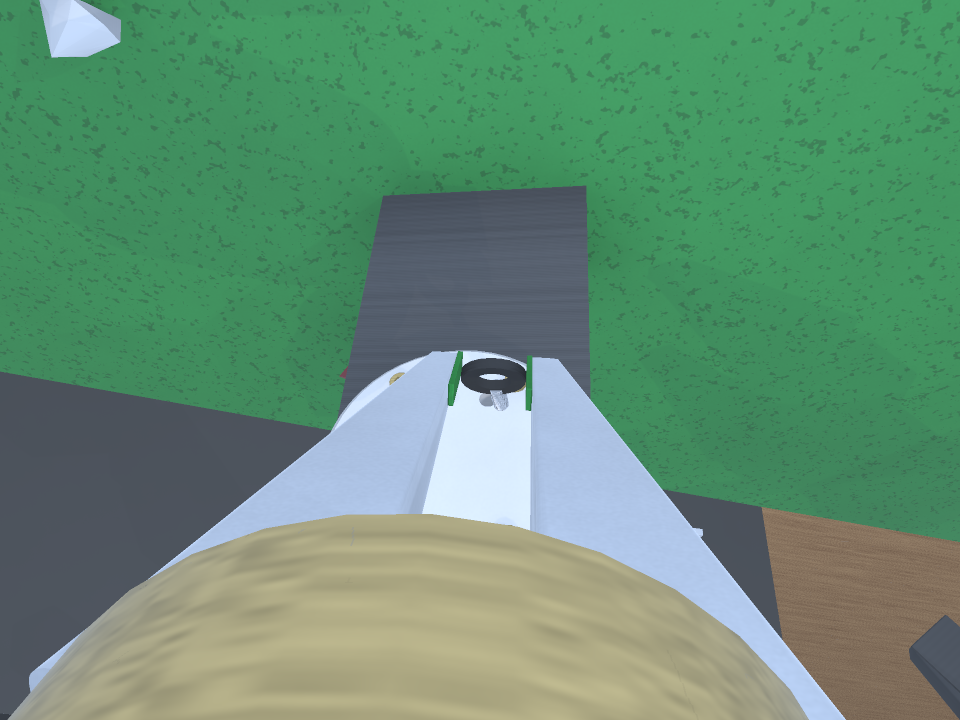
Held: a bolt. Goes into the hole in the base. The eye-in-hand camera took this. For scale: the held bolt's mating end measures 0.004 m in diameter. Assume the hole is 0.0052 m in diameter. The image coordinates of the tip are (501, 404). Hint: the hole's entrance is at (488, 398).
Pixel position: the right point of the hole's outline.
(497, 396)
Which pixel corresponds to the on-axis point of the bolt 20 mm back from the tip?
(491, 370)
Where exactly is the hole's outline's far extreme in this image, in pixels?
(486, 391)
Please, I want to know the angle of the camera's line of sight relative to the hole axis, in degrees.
34 deg
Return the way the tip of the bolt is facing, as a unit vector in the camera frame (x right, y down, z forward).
[0.14, 0.45, 0.88]
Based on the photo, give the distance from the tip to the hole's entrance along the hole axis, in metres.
0.0110 m
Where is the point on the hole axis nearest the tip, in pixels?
(483, 376)
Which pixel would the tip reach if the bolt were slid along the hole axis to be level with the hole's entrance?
(505, 426)
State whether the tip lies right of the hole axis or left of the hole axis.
Right
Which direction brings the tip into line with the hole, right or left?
Left
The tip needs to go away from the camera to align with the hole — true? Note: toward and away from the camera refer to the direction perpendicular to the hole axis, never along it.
Yes
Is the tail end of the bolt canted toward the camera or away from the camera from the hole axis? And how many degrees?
Toward, 9 deg
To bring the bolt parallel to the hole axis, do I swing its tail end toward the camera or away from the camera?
Away
